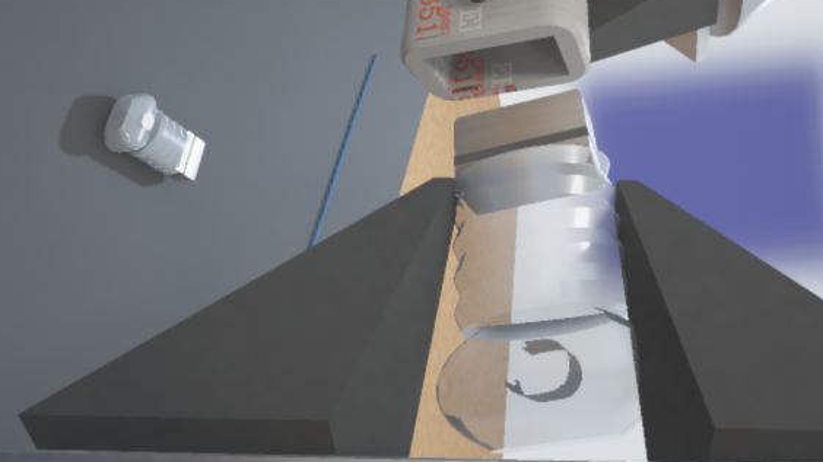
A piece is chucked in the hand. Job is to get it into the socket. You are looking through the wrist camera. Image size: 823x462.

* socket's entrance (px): (497, 67)
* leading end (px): (523, 117)
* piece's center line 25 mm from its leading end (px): (534, 221)
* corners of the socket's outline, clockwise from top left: (421, 59), (554, 35), (570, 74), (449, 94)
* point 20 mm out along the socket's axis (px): (495, 142)
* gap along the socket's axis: 15 mm
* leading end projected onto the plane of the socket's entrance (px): (524, 62)
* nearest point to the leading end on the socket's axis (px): (495, 122)
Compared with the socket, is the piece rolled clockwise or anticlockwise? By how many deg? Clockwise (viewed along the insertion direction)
clockwise, 1.0 deg
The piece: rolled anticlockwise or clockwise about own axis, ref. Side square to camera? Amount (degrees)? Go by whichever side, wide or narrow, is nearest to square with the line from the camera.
anticlockwise, 13.0 deg
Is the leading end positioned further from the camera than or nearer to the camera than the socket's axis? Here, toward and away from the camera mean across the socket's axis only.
nearer
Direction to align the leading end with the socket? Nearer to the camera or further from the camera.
further
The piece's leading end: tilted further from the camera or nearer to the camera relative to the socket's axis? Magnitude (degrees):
further, 5.4 deg
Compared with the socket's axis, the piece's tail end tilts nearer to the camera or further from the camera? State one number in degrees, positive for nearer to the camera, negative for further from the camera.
5.4
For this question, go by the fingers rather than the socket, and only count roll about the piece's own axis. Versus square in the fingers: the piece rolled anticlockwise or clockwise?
anticlockwise
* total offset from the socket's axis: 7 mm
